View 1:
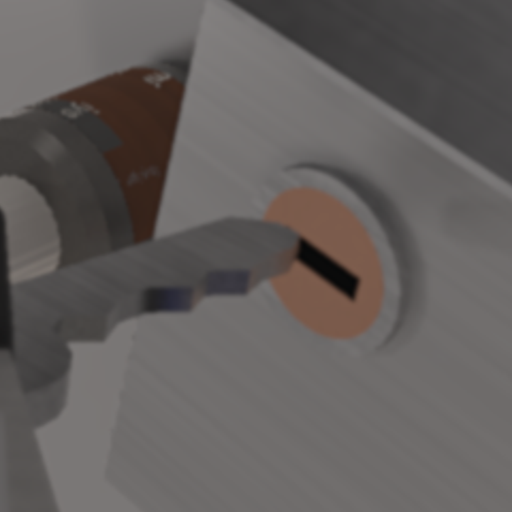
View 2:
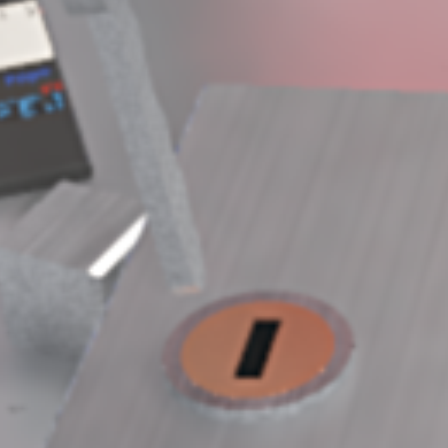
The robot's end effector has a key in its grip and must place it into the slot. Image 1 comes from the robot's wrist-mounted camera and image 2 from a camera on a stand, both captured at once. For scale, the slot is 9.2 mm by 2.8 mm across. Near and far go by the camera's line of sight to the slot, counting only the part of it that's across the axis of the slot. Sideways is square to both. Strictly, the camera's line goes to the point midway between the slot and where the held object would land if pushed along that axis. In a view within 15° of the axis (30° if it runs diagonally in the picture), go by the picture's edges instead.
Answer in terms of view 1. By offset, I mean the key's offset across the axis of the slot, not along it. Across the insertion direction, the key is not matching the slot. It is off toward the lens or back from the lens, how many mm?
Toward the lens, 4.9 mm.
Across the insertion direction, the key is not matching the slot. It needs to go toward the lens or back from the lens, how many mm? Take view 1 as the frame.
Back from the lens, 4.9 mm.
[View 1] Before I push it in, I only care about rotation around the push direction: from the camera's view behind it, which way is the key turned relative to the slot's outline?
Counterclockwise
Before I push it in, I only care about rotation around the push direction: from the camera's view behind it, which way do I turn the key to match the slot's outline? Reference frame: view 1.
Clockwise
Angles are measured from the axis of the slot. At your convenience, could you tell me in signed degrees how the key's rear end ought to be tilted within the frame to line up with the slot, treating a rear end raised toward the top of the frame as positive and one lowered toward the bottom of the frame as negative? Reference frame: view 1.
-5°
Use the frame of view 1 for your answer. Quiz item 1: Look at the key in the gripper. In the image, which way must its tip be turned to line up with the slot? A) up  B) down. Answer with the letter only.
A
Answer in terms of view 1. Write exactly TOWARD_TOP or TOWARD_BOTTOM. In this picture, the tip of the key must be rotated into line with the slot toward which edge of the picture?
TOWARD_TOP
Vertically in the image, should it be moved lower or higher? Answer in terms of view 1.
Lower
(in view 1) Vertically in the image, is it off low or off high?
High
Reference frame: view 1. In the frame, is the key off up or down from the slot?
up
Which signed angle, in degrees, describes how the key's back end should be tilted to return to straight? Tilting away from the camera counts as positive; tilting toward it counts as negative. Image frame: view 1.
+6°
